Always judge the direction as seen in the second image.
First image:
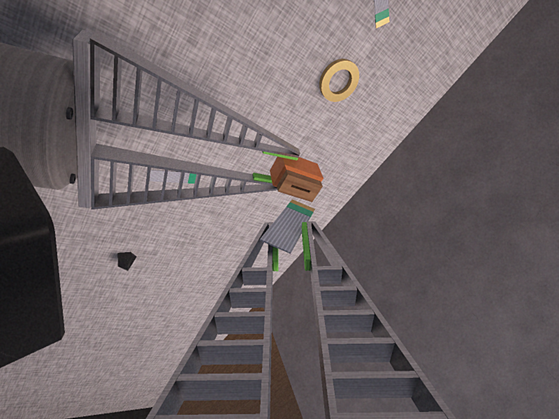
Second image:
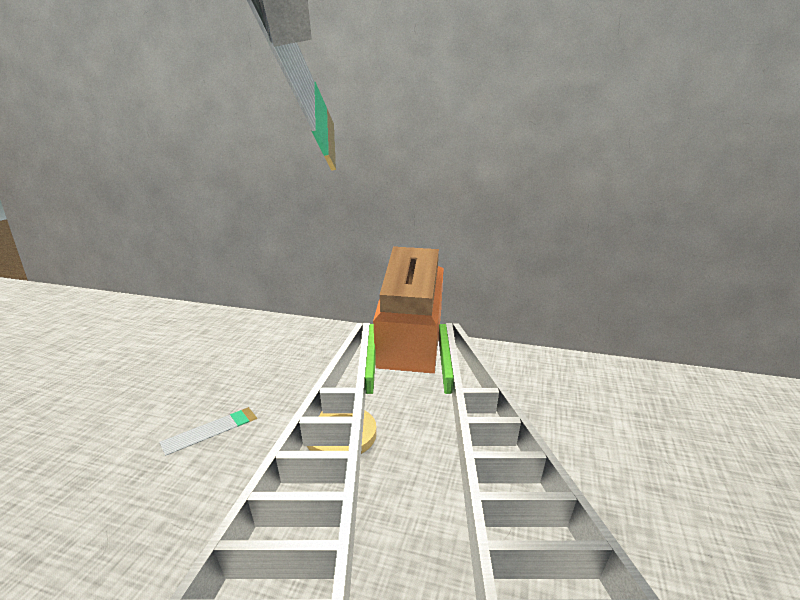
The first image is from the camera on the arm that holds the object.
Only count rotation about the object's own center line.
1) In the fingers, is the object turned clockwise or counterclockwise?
clockwise
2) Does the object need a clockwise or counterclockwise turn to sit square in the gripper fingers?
counterclockwise
